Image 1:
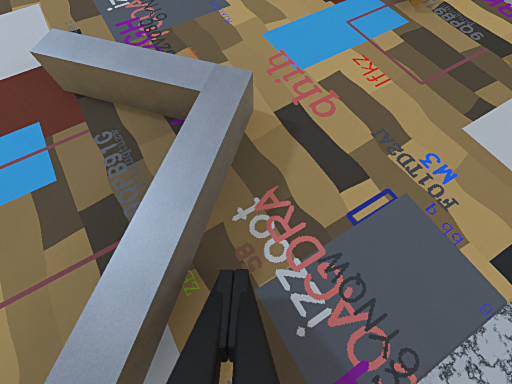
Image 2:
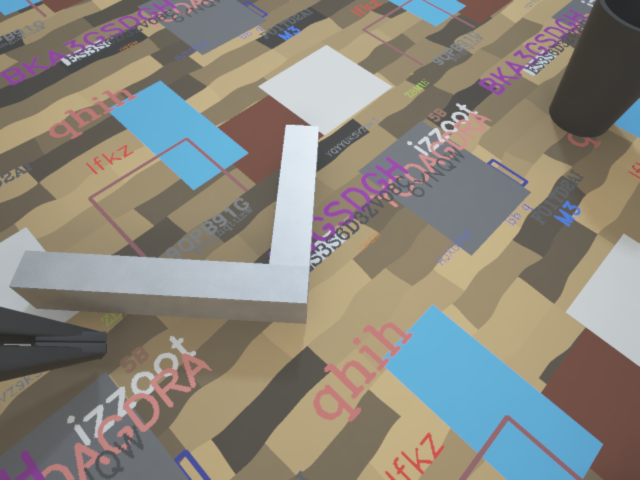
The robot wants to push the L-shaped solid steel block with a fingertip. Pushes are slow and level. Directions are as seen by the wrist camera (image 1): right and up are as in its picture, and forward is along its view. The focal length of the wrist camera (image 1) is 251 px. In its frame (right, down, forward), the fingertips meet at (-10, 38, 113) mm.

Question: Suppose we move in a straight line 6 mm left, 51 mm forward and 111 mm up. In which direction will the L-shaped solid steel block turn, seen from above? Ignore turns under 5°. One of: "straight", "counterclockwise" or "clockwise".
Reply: counterclockwise

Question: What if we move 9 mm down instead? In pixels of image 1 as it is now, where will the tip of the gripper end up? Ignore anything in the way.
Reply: (234, 296)
